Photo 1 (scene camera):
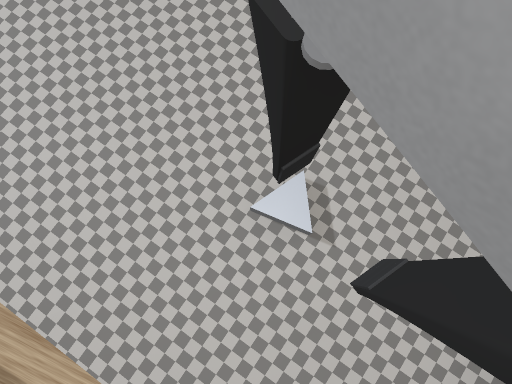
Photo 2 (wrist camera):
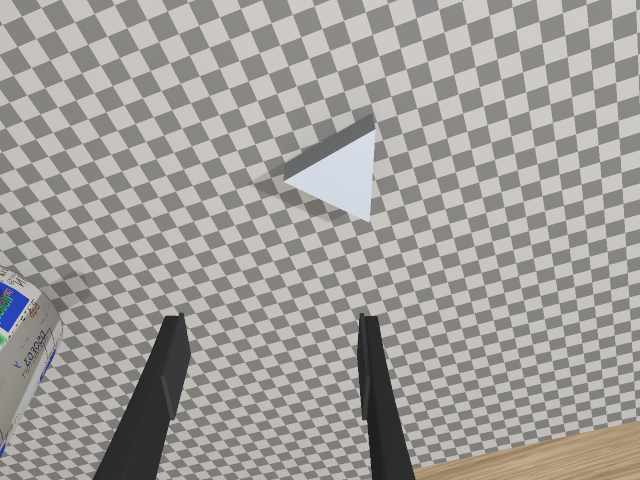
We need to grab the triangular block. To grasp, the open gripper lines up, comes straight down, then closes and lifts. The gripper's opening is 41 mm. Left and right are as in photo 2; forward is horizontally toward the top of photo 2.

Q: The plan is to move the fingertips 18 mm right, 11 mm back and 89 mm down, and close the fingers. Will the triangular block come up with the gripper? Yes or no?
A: No

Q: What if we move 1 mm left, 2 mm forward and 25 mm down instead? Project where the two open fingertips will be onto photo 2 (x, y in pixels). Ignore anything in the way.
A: (201, 263) and (349, 264)

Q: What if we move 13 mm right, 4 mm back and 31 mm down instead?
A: (254, 267) and (395, 267)

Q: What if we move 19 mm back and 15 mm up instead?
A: (186, 438) and (359, 438)

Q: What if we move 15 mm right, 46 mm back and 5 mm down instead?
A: (261, 436) and (400, 436)

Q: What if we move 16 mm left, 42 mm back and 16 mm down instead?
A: (165, 396) and (298, 396)

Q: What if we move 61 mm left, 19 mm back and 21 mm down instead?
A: (2, 330) and (143, 331)
